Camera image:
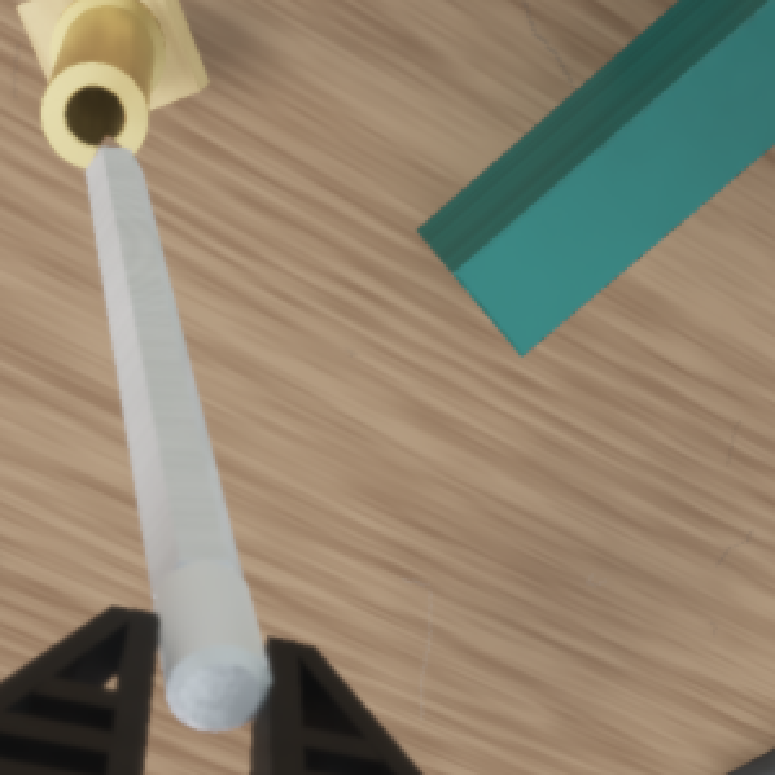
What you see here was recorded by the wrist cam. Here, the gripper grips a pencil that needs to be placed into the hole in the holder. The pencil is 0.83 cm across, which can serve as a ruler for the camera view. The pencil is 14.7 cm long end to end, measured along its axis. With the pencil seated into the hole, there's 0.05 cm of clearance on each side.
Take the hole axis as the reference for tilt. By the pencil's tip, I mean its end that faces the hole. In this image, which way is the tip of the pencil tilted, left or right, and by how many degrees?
Left, 6 degrees
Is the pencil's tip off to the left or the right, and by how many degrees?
The left, 6°
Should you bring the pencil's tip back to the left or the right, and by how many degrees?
The right, 6°
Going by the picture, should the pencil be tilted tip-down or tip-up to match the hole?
tip-down
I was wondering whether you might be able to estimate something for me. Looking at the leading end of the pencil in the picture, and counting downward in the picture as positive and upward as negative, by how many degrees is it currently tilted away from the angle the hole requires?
-2°
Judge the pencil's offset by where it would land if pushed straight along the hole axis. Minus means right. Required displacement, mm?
2.4 mm
